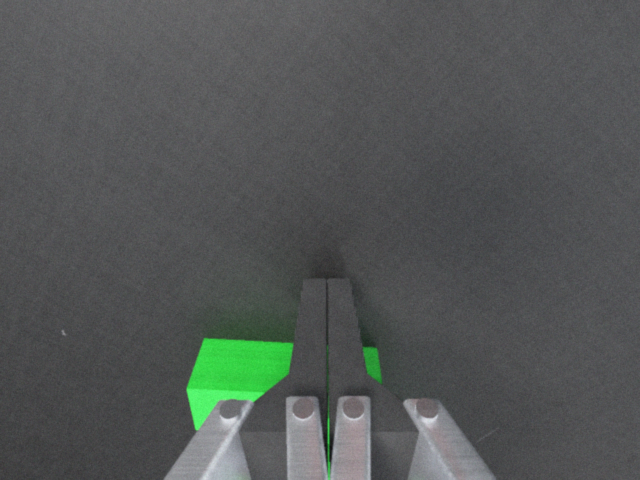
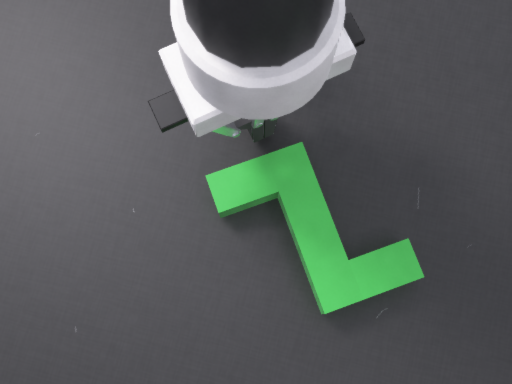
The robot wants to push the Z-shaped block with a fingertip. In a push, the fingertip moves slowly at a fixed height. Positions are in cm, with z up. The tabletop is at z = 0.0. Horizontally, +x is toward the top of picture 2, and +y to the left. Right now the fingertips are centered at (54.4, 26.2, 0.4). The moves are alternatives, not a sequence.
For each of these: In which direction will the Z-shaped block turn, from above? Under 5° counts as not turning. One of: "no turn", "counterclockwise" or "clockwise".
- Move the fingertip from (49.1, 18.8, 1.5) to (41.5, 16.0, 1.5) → clockwise
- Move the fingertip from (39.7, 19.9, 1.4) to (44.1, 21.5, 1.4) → no turn
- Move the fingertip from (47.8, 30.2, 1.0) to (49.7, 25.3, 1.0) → clockwise
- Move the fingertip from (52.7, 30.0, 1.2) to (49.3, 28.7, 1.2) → counterclockwise
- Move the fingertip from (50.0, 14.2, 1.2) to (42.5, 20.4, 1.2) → clockwise
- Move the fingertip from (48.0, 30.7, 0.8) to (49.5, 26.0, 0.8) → clockwise
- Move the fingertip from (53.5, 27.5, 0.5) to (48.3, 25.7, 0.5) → counterclockwise
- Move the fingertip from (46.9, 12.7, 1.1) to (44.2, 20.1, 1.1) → clockwise
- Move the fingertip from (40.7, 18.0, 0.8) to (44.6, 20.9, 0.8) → no turn
